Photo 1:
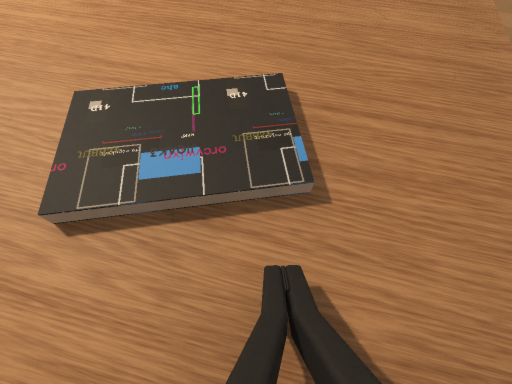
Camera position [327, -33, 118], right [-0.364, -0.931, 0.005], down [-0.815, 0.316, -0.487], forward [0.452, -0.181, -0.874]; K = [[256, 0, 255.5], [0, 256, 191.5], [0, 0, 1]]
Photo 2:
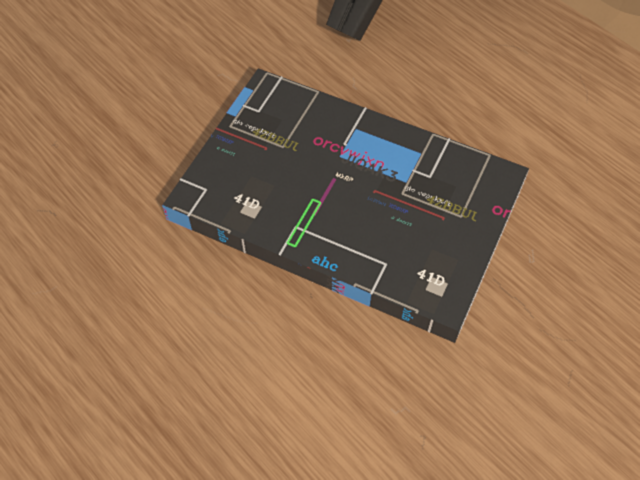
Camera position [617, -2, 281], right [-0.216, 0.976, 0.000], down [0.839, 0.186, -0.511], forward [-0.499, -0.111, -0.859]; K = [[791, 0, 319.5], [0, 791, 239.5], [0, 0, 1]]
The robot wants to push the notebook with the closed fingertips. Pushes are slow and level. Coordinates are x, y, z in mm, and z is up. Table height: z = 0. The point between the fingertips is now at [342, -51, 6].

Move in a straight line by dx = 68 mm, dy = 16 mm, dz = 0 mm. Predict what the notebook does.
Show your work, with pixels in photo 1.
The push goes from [282, 278] to [201, 166].
In photo 1, it goes mostly up.
The center of mass is at [183, 138].
The push's line passes through the center of mass.
Pushing up, through the center of mass, slides it with almost no turn.
Answer: It slides along with almost no turn.
